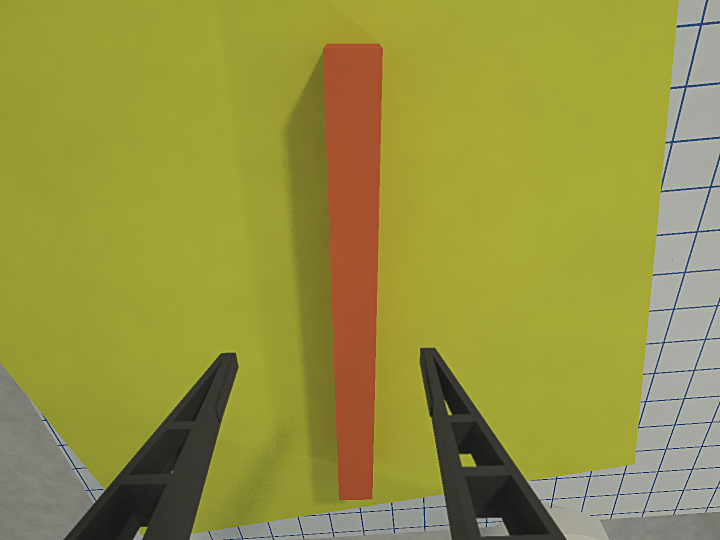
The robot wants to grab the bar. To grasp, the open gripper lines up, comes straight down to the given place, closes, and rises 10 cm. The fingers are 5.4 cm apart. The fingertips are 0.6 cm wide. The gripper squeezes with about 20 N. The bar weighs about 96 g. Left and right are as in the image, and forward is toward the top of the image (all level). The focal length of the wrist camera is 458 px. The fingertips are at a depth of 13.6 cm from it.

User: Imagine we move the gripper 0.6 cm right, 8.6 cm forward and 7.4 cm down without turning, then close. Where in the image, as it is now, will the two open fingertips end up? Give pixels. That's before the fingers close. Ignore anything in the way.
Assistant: (268, 22) and (426, 18)

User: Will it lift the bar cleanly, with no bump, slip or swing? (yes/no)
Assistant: no
